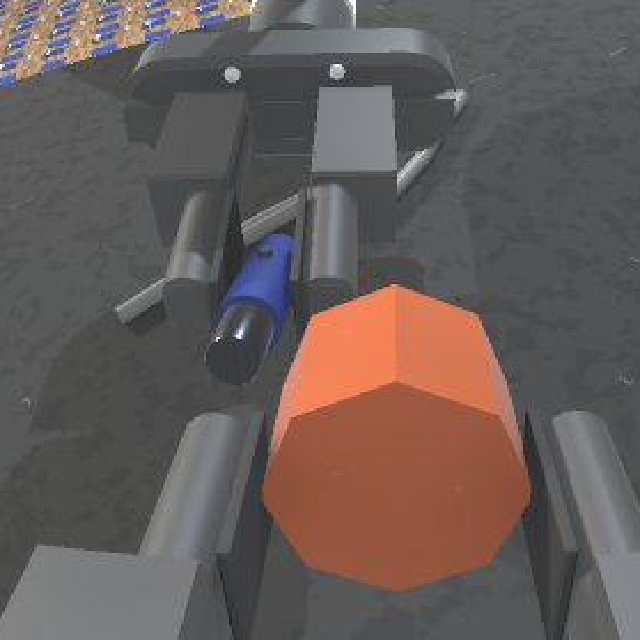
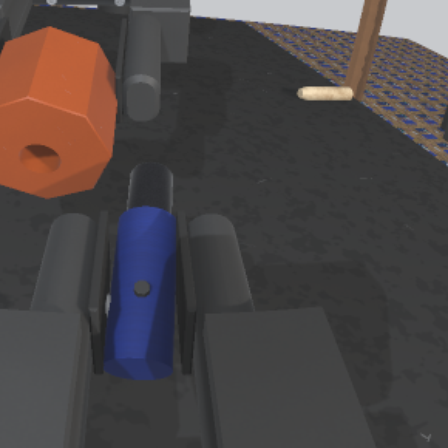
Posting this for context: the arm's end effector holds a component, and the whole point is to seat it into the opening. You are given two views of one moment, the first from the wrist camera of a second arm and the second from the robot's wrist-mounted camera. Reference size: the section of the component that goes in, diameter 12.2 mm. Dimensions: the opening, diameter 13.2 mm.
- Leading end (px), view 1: [232, 361]
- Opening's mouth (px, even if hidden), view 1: [394, 395]
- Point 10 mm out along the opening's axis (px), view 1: [394, 370]
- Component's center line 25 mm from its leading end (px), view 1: [254, 311]
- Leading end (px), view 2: [151, 175]
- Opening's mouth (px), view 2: [39, 159]
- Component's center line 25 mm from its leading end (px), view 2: [146, 248]
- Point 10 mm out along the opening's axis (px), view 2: [34, 184]
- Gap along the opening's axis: 7.7 mm
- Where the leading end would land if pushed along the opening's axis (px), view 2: [152, 155]
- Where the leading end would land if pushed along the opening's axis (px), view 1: [225, 380]
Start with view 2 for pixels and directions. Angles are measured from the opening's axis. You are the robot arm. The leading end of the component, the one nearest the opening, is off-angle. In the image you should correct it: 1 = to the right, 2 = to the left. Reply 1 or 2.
2
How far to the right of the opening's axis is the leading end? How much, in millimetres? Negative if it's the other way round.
33.7
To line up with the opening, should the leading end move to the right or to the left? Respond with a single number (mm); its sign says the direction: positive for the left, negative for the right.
33.7
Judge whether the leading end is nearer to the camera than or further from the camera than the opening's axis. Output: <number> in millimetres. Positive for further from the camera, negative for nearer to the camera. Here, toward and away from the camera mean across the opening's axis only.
-8.3
